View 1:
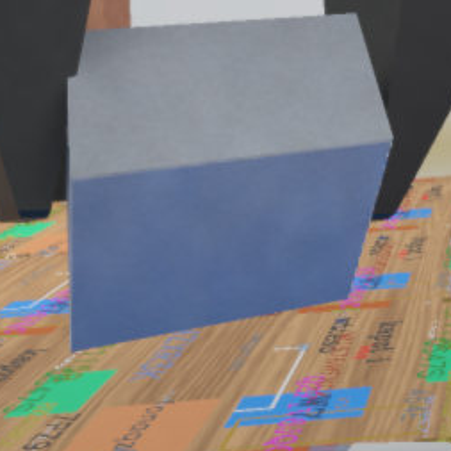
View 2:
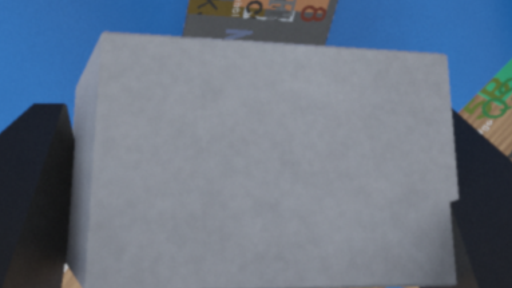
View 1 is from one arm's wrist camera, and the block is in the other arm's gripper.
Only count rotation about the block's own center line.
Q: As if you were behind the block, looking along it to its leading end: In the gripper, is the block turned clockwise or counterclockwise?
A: clockwise

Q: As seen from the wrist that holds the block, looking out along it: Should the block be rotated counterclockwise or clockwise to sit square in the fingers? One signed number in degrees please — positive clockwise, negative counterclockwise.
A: -16

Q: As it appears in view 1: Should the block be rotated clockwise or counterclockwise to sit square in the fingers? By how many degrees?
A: 16 degrees clockwise

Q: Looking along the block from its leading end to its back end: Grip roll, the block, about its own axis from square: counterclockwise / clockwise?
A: counterclockwise
